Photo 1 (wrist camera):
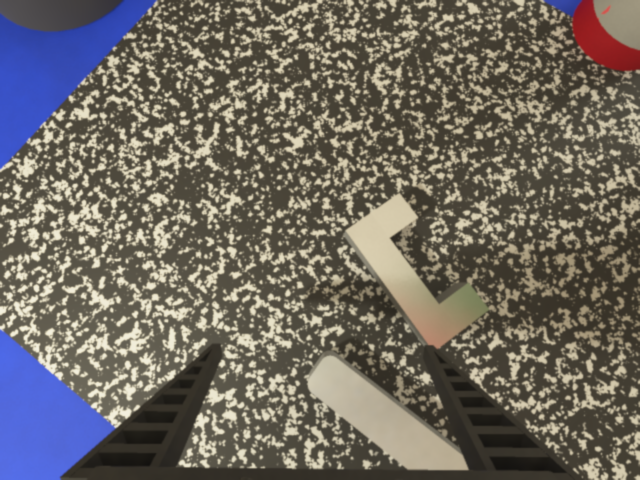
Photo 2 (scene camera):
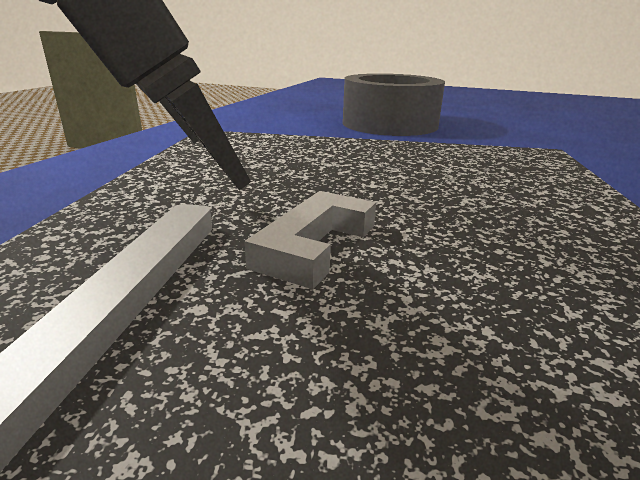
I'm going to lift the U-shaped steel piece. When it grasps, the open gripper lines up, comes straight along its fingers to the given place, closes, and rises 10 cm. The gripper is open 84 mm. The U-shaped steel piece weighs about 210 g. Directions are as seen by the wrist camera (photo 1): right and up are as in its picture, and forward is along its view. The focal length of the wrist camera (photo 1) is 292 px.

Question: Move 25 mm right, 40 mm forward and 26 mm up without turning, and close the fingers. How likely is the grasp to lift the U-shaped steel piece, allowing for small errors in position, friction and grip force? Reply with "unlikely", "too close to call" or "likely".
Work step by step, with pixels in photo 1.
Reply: Open fingertips: [291, 276] and [443, 276]
Their height above the table: 1 mm
Way in: a finger hits the U-shaped steel piece at [455, 298].
Answer: unlikely
